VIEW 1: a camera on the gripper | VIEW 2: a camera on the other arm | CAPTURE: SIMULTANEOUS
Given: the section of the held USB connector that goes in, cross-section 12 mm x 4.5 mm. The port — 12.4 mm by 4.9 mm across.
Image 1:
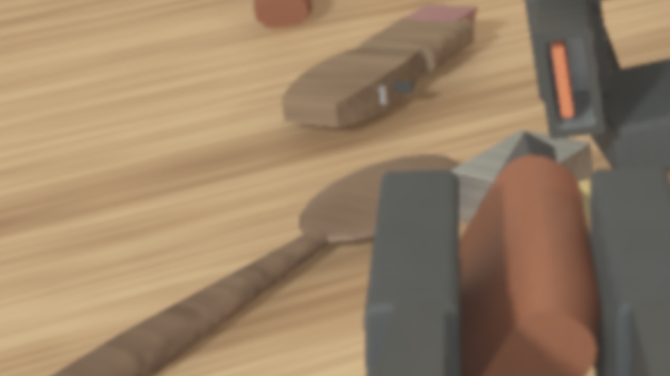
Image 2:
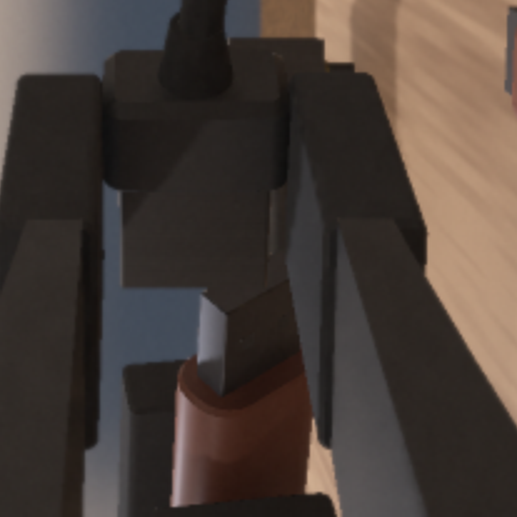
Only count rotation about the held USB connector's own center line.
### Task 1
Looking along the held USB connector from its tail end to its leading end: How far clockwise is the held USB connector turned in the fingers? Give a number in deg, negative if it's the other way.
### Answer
30
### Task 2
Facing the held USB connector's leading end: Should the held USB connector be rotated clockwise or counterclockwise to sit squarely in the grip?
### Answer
clockwise
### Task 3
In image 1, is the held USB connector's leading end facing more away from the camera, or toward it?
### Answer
away
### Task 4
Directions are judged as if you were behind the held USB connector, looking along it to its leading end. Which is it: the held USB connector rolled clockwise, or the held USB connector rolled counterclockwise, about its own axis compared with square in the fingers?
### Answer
clockwise
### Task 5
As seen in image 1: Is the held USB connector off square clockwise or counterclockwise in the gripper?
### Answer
clockwise
